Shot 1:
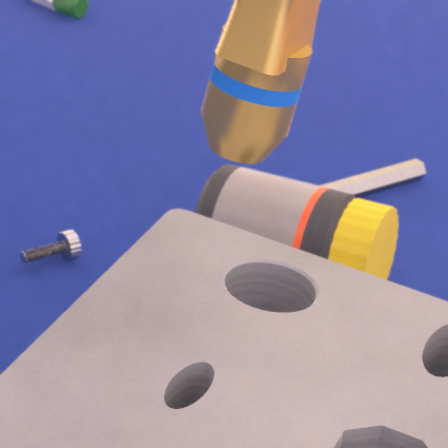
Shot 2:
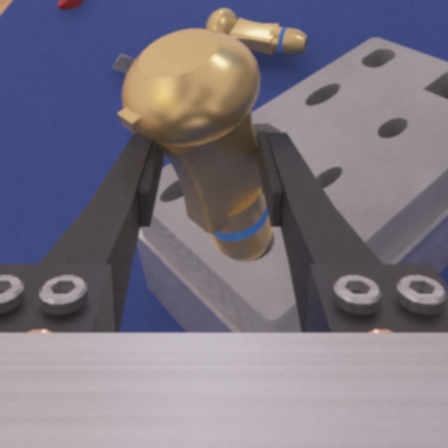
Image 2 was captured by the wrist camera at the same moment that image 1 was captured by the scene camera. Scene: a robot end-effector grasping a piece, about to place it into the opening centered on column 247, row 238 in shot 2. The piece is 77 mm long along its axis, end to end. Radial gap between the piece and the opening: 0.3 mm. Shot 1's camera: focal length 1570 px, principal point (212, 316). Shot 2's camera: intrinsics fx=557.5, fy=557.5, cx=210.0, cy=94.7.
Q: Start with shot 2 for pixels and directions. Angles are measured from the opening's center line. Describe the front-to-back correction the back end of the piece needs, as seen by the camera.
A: Leaning away from the camera

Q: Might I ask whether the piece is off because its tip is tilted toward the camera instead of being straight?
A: No

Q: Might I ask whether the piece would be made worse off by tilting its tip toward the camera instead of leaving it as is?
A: No

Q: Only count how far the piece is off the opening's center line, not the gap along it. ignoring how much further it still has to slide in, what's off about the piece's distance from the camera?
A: it's too close

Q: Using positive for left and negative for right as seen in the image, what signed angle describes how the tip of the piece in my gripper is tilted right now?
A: -7°
